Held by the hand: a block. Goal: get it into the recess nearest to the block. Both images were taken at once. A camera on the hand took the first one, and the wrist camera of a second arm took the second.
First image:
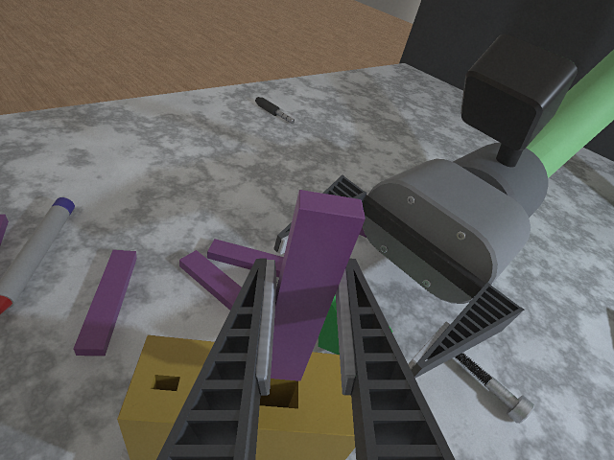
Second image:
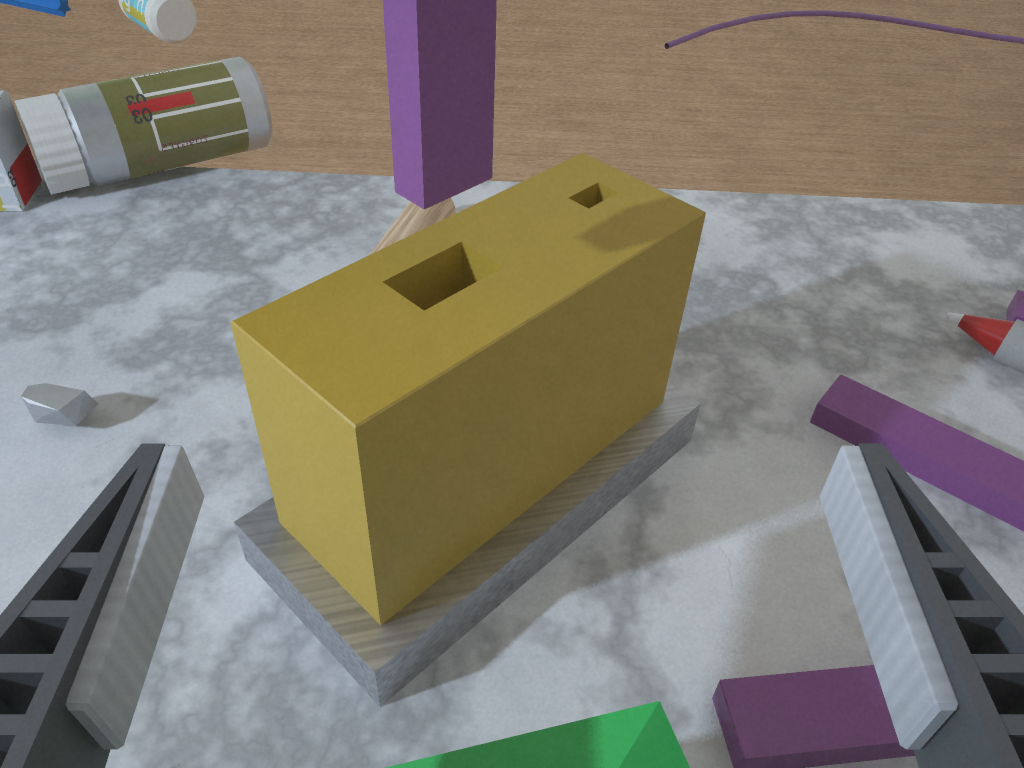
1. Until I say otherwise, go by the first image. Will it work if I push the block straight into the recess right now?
Yes. It's lined up and straight, so guide it straight in.
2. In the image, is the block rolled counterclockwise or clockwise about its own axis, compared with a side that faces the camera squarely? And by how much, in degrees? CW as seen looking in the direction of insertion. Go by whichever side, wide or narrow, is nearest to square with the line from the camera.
counterclockwise, 14 degrees
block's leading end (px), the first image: [280, 370]
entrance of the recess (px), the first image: [274, 392]
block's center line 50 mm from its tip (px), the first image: [309, 275]
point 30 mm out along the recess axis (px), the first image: [287, 350]
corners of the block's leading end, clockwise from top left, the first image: [260, 358], [300, 362], [300, 381], [258, 377]
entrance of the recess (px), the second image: [443, 274]
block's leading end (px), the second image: [444, 186]
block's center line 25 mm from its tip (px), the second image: [441, 24]
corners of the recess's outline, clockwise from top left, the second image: [382, 281], [461, 241], [503, 267], [424, 310]
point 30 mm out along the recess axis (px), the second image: [440, 107]
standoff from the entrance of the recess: 16.9 mm
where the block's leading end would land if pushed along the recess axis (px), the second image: [446, 273]
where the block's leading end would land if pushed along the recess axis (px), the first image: [273, 392]
